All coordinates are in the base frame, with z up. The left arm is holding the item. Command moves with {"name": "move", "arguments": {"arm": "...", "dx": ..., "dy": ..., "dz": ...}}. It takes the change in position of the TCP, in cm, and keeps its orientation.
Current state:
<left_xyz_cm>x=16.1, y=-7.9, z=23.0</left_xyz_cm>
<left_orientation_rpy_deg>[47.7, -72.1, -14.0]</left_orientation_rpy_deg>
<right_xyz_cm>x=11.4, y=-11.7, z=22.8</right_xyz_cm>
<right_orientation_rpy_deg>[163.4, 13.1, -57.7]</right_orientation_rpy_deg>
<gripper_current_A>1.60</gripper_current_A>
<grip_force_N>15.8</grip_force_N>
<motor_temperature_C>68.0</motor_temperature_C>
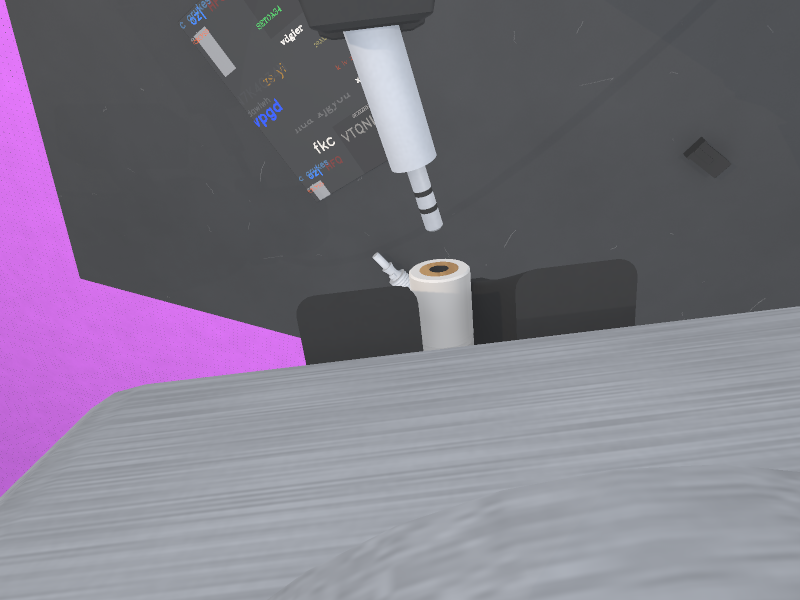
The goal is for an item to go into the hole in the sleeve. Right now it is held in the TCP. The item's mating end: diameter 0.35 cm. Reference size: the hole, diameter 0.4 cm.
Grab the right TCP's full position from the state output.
x=11.4, y=-11.7, z=22.8
